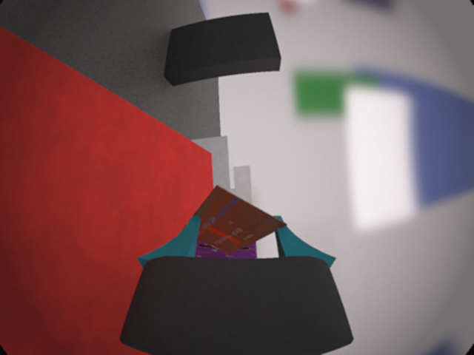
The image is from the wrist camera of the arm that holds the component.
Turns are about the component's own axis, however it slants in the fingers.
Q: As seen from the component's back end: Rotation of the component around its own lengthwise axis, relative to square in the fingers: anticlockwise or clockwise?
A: clockwise

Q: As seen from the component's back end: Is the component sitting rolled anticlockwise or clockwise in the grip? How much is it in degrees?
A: 15.6 degrees clockwise

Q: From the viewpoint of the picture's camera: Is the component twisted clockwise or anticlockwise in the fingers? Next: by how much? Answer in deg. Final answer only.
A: 15.6 degrees clockwise
